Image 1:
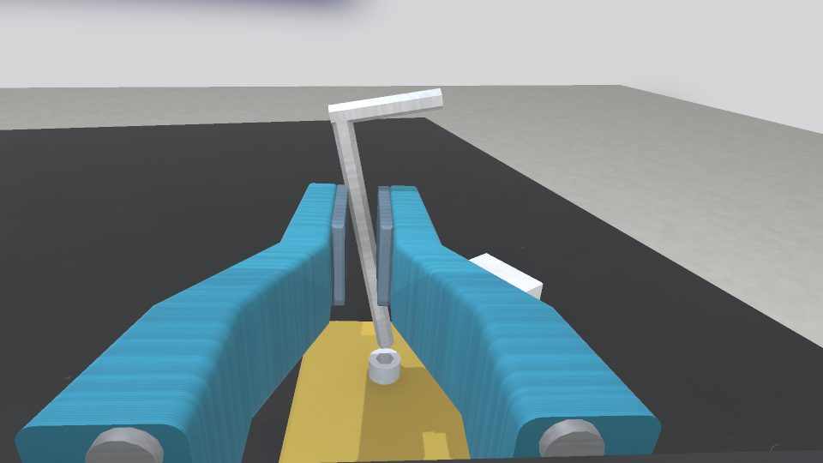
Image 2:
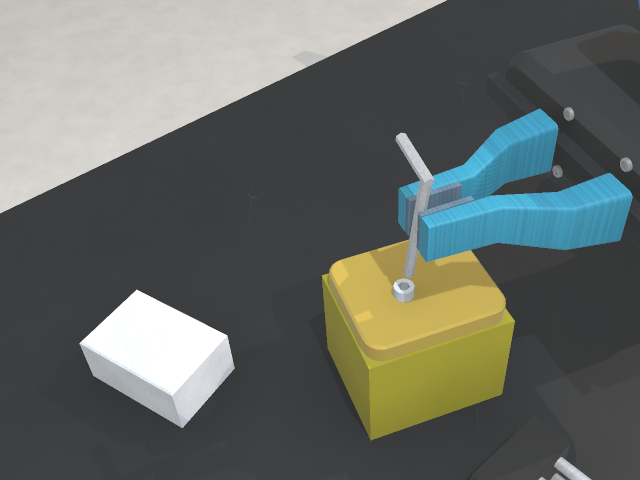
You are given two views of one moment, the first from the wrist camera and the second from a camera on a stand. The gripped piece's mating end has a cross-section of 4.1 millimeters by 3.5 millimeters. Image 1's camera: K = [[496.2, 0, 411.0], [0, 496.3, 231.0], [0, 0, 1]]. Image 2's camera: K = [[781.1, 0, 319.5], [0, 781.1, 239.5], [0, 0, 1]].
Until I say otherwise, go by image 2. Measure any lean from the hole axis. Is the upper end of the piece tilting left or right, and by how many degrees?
Right, 5 degrees
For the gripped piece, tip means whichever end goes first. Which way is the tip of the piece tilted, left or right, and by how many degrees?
Left, 5 degrees
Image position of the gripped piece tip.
[408, 274]
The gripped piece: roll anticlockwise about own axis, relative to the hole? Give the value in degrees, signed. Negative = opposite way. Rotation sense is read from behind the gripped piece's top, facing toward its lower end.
2
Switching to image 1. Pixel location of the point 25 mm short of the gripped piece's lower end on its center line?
[368, 256]
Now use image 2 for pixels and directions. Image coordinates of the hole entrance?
[403, 286]
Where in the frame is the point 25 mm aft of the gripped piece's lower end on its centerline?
[415, 236]
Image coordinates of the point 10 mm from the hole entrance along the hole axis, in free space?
[404, 268]
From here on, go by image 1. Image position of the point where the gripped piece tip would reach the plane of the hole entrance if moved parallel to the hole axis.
[385, 363]
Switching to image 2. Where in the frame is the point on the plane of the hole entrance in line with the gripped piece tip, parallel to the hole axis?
[408, 284]
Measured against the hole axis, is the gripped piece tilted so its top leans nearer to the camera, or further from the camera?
nearer
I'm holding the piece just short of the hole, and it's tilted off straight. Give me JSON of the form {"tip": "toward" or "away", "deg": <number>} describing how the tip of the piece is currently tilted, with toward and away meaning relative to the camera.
{"tip": "away", "deg": 10}
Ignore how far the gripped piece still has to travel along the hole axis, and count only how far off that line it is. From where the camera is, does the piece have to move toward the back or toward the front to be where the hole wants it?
front
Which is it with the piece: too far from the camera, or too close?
Too far from the camera, 0.9 mm.
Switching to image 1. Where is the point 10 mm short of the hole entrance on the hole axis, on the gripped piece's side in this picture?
[386, 326]
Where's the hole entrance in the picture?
[384, 358]
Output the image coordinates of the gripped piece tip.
[386, 344]
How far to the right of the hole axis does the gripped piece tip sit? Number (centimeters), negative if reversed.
0.02
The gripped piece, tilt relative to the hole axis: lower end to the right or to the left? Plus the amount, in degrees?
right, 11 degrees
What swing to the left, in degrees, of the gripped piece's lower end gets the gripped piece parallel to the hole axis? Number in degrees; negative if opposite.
11
